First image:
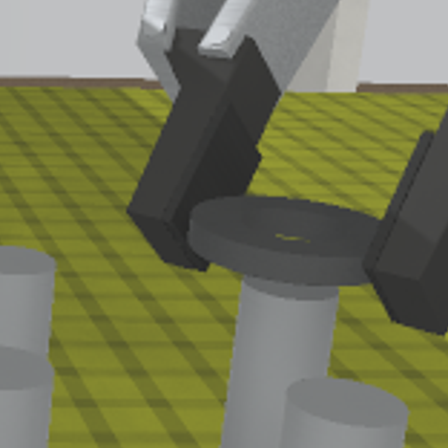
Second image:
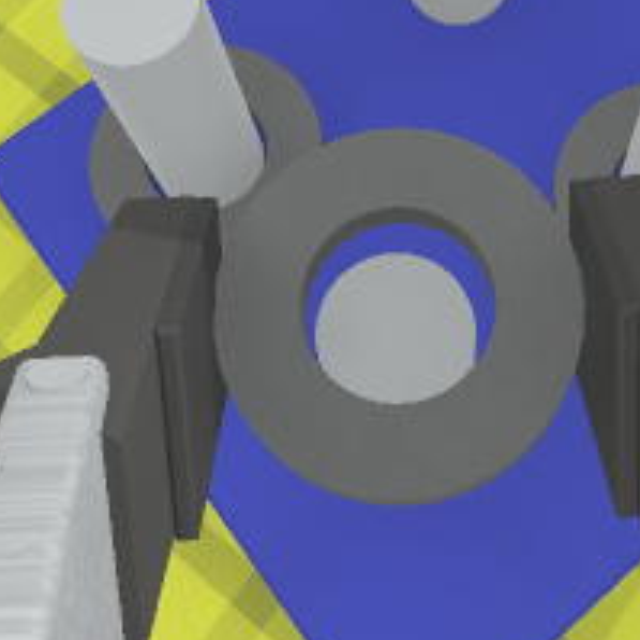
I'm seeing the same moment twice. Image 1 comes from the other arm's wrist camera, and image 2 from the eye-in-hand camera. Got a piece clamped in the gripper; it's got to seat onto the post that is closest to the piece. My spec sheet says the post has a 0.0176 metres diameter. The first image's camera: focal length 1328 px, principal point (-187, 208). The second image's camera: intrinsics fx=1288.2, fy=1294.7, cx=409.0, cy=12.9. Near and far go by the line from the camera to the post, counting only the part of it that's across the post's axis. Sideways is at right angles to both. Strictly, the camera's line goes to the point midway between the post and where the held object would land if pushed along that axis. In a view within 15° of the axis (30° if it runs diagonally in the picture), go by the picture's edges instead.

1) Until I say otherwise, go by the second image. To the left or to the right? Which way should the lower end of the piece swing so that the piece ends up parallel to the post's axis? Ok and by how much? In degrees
0°
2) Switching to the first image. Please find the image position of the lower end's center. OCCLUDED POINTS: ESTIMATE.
(290, 252)
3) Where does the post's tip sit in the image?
(290, 284)
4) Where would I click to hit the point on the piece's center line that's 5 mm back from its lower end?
(293, 227)
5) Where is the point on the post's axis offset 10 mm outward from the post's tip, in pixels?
(297, 234)
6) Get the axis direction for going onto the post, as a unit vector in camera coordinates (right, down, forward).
[-0.03, 0.96, 0.29]
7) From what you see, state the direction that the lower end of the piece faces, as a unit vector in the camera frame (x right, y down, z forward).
[-0.03, 0.96, 0.29]
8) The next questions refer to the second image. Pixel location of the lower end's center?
(400, 315)
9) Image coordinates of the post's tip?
(395, 332)
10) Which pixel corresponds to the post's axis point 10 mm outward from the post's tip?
(390, 309)
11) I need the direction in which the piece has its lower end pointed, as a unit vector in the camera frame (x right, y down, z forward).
[0.04, 0.45, 0.89]
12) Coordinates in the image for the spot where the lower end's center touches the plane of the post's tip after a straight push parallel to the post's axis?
(402, 328)
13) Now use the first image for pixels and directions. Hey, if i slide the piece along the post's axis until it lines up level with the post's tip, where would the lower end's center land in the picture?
(285, 283)
